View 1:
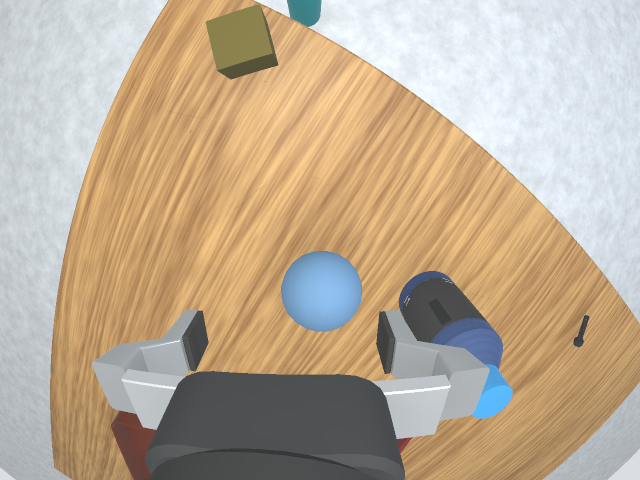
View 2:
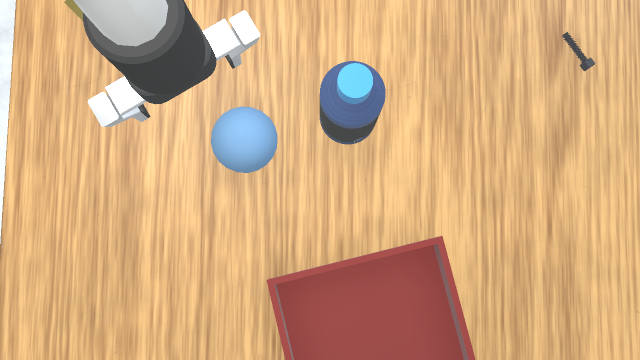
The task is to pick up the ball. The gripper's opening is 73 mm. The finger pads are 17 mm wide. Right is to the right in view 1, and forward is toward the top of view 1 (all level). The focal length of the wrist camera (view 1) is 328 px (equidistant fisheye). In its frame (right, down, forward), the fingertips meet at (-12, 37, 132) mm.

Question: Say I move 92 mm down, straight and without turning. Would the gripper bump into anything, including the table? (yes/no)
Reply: no

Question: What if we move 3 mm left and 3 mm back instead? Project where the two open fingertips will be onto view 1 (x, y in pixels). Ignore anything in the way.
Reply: (200, 332) and (370, 334)

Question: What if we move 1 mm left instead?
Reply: (204, 326) and (375, 327)

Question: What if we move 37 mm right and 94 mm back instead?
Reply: (299, 457) and (421, 449)

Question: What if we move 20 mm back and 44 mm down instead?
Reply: (232, 315) and (361, 315)
